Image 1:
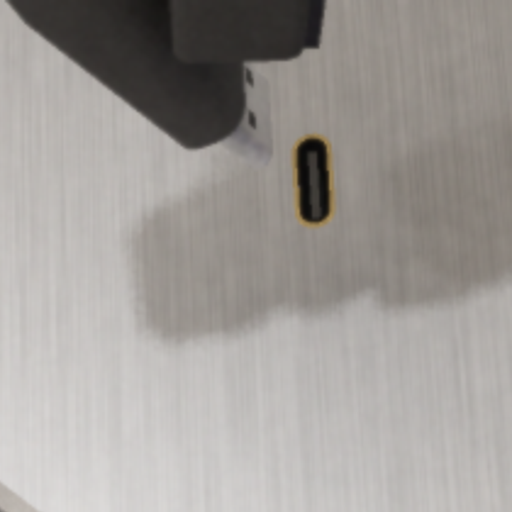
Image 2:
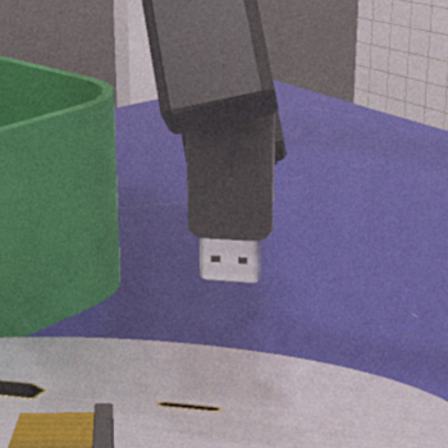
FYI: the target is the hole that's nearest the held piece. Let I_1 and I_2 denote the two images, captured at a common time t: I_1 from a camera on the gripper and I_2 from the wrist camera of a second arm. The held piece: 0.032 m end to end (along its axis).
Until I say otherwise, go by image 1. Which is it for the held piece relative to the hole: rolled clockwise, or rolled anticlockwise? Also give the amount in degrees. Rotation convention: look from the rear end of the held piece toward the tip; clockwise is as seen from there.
anticlockwise, 1°

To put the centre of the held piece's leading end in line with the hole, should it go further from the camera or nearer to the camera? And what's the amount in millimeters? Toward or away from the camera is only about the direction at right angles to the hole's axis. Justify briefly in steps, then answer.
Image 1: tip at (258, 123), hole at (313, 180)
Image 2: tip at (230, 277), hole at (189, 406)
Let g be the gap along the axis, d the offset away from image 1's camera, and s the offset to the right in image 1
s ≈ -3.2 mm
In image 1 it looks 5.3 mm out along the axis: 0.5 g + 0.86 d + 0.02 s = 5.3
In image 2 it looks 17.6 mm out along the axis: 0.98 g + 0.22 s = 17.6
Solving: g = 18.7 mm, d = -4.6 mm
Answer: further, 4.6 mm

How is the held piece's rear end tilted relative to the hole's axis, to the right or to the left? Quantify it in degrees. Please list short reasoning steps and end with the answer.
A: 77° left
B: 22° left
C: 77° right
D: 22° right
Tip at (258, 123)
10 mm back along its center line: (188, 62)
If it were straight, that would be at (238, 48)
The difference has a component of 51.7 px to the left
At about 13.99 px/mm, that's 51.7 / 13.99 = 3.7 mm
Its rear end leans asin(3.7 / 10) = 22° that way, so its tip points to the right
Answer: B
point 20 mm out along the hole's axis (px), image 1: (284, 51)
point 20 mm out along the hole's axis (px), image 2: (196, 264)
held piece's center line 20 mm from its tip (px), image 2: (230, 139)
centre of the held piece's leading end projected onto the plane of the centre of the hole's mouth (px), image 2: (223, 414)
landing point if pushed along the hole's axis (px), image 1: (289, 235)
